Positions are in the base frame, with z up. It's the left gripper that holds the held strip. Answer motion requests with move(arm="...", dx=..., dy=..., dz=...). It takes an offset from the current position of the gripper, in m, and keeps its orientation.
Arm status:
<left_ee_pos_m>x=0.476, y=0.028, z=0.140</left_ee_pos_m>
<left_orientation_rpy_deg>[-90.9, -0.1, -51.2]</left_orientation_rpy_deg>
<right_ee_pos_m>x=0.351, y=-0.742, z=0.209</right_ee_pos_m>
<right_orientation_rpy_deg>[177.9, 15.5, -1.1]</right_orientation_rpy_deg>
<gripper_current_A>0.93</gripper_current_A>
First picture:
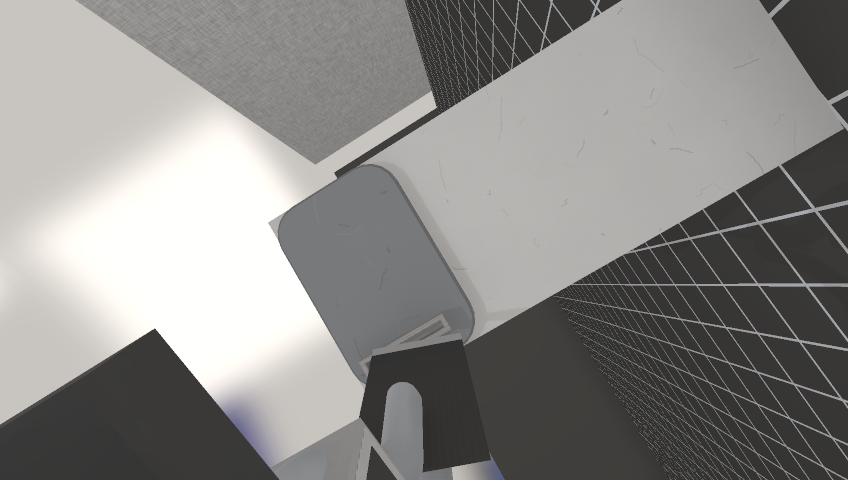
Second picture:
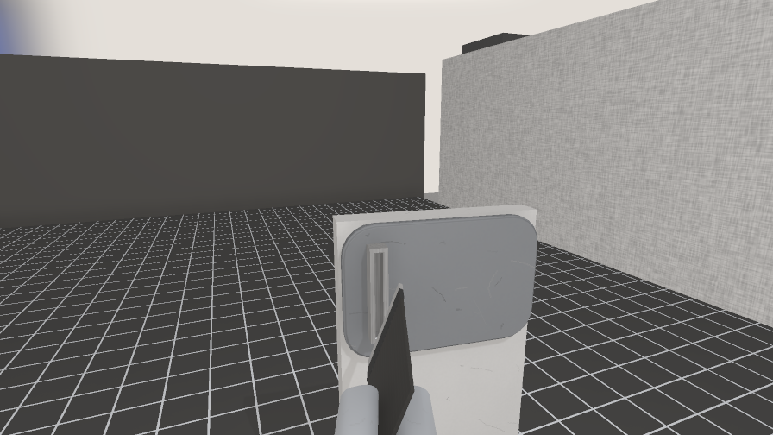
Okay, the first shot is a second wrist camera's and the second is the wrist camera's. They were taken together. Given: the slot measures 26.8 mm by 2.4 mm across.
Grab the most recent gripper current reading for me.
0.93 A
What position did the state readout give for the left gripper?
x=0.476, y=0.028, z=0.140
